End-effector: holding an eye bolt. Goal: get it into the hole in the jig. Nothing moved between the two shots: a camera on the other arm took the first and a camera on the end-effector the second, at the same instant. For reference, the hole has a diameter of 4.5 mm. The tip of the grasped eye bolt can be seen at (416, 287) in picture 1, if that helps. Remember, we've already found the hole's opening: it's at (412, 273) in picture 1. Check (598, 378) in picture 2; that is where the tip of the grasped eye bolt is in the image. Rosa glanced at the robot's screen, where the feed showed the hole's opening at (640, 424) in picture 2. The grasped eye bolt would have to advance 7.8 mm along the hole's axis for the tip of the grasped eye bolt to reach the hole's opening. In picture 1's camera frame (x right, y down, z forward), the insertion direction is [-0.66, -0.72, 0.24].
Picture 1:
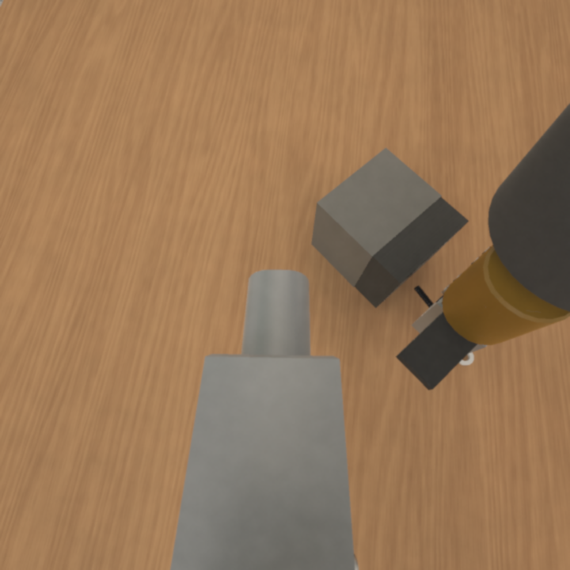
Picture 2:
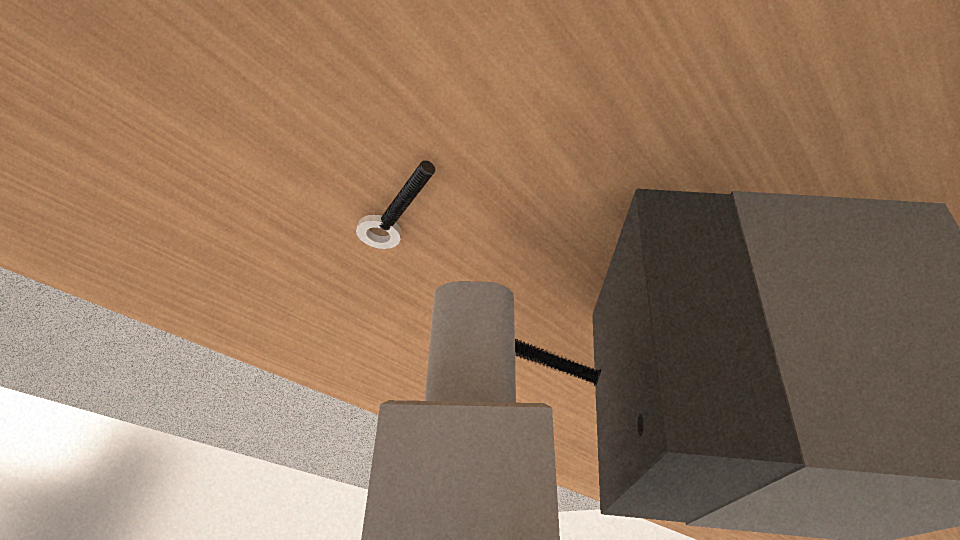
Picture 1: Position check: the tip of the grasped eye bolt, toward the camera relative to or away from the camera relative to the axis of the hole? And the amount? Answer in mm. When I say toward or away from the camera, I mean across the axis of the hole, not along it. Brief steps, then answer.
Picture 1: leading end at (416, 287), hole at (412, 273)
Picture 2: leading end at (598, 378), hole at (640, 424)
Let g be the gap along the axis, d the offset away from picture 1's camera, and s the offset downward in picture 1
s ≈ 4.0 mm
In picture 1 it looks 7.9 mm out along the axis: 1.0 g + 0.02 d = 7.9
In picture 2 it looks -8.7 mm across the axis (down is positive): -0.7 d - 0.71 s = -8.7
Solving: g = 7.7 mm, d = 8.4 mm
=> away, 8.4 mm
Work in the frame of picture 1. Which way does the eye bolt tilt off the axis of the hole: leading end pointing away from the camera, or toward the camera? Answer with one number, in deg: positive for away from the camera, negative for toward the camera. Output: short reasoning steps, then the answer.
If it were straight, the eye bolt would be seen about 91° from end-on
It's seen about 107° from end-on
Its back end leans 107 - 91 = 16° away from the camera, so its leading end points toward the camera
=> -16
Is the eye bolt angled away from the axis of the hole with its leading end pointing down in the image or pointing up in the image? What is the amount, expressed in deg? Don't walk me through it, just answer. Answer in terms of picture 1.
up, 7°
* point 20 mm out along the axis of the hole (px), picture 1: (437, 298)
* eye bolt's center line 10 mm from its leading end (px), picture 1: (426, 299)
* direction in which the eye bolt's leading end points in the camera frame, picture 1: [-0.64, -0.76, -0.07]
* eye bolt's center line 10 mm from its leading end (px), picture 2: (553, 361)
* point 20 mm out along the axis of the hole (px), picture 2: (539, 416)
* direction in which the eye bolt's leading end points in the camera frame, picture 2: [0.92, 0.31, -0.24]
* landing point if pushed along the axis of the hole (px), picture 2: (636, 381)
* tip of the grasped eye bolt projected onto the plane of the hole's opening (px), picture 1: (407, 278)
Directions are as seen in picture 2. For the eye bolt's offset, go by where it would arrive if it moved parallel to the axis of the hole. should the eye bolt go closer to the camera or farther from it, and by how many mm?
closer to the camera, 3.5 mm
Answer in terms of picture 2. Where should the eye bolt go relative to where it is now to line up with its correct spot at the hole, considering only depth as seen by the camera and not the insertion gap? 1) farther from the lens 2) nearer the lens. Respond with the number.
2
